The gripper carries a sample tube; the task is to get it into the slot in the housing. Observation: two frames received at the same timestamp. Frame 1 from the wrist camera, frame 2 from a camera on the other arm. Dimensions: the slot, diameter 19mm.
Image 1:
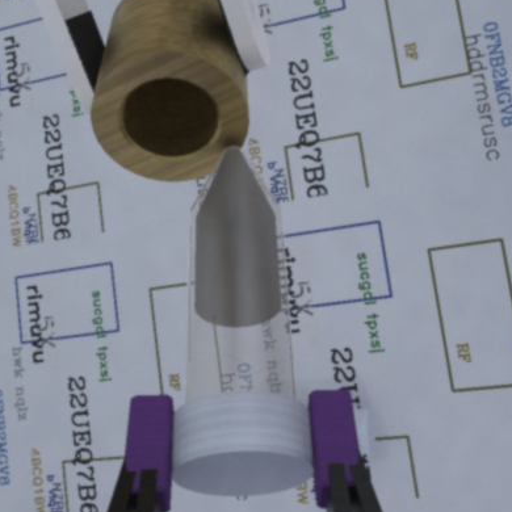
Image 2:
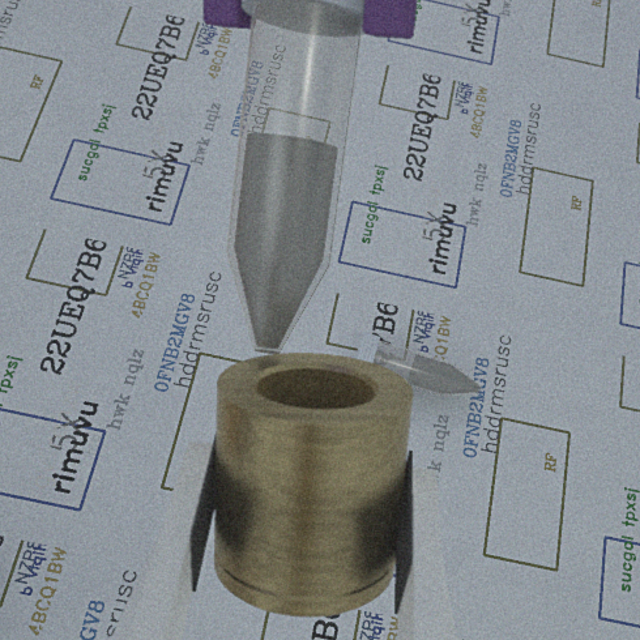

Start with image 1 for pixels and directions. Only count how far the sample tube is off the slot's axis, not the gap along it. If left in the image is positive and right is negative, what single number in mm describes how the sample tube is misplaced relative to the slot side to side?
-12.9 mm
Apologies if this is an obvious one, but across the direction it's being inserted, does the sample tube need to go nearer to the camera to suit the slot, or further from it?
nearer
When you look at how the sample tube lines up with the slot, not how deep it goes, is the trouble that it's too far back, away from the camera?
Yes
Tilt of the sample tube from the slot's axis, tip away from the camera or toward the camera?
toward
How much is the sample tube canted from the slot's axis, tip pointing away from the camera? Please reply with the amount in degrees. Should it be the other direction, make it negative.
-12
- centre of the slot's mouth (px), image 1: (170, 121)
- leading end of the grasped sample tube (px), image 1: (233, 152)
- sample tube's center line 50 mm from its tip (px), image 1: (240, 388)
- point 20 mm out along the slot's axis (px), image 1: (164, 187)
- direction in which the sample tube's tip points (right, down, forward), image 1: [-0.03, -0.78, 0.63]
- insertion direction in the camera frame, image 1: [-0.03, -0.63, 0.77]
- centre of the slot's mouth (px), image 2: (315, 384)
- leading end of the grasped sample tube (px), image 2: (266, 351)
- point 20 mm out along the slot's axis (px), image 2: (323, 261)
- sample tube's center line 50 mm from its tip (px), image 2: (304, 48)
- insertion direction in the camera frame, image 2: [-0.08, 0.93, 0.35]
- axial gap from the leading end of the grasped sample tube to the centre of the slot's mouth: 0.0011 m
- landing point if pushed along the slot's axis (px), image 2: (266, 357)
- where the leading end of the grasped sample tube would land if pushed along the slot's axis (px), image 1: (233, 149)
